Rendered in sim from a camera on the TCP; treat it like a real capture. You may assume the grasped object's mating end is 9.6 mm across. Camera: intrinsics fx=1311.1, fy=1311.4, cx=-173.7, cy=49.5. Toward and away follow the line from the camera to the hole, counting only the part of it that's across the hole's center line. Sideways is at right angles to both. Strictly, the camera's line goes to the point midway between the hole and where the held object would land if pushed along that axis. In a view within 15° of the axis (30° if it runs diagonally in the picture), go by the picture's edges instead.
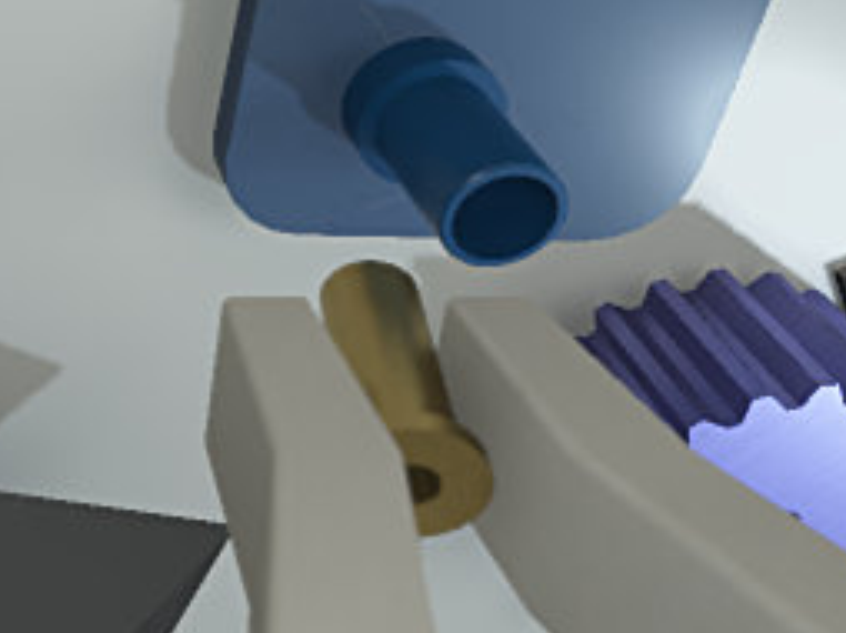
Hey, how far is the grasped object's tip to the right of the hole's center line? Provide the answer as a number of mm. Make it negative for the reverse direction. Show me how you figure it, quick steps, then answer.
Tip at (368, 297), hole at (504, 218)
Gap along the axis ≈ 9.4 mm
Pushed straight in, it lands at (336, 241)
Its miss has a component of 153.2 px to the left
Scale that way ≈ 9.81 px/mm
Offset = 153.2 / 9.81 = 15.6 mm
Answer: -15.6

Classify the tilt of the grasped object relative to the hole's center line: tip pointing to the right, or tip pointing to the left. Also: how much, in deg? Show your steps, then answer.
Tip at (368, 297)
20 mm back along its center line: (402, 444)
If it were straight, that would be at (451, 444)
The difference has a component of 41.1 px to the left
At about 11.69 px/mm, that's 41.1 / 11.69 = 3.5 mm
Its rear end leans asin(3.5 / 20) = 10° that way, so its tip points to the right
Answer: Right, 10 degrees
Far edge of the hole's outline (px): (525, 251)
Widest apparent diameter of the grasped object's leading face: 101 px
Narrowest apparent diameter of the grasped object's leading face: 74 px
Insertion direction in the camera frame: [0.00, -0.48, 0.88]
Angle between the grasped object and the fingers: 14 degrees
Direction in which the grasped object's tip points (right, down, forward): [0.20, -0.49, 0.85]
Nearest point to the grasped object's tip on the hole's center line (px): (547, 273)
